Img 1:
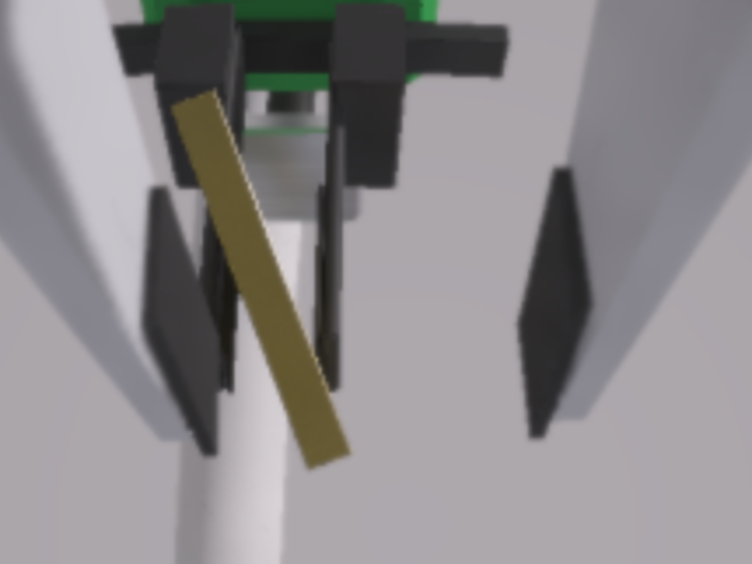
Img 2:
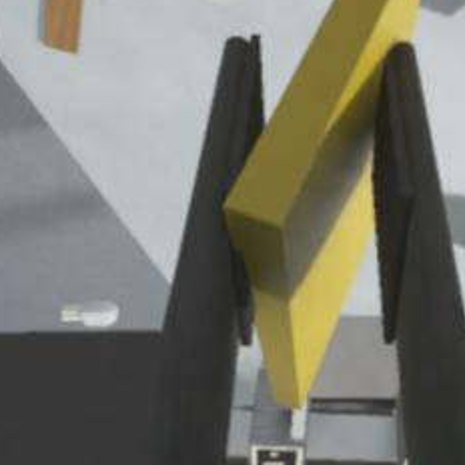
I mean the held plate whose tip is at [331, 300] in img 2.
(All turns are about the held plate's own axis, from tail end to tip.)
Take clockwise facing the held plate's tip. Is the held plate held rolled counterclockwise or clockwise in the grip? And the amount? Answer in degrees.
21 degrees counterclockwise

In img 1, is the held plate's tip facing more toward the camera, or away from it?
Toward

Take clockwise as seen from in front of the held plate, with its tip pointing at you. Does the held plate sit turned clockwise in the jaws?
No

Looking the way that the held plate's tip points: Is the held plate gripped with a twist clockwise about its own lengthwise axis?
Yes
